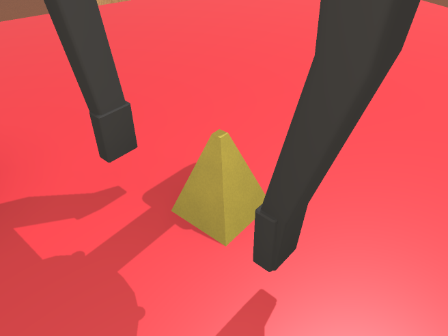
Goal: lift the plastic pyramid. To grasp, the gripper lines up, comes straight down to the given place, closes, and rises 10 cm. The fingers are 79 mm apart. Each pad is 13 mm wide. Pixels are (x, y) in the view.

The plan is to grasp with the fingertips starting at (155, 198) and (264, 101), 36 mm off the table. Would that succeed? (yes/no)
yes
